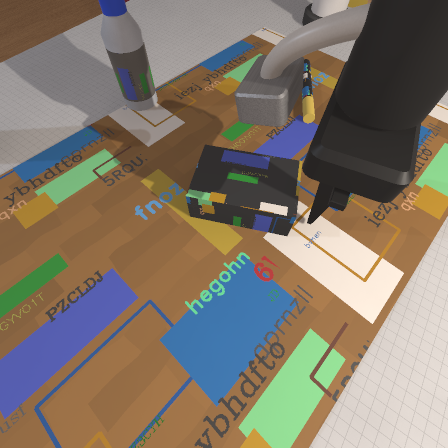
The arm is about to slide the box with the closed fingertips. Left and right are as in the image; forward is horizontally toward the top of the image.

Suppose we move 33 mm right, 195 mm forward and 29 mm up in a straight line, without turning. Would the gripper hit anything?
No.
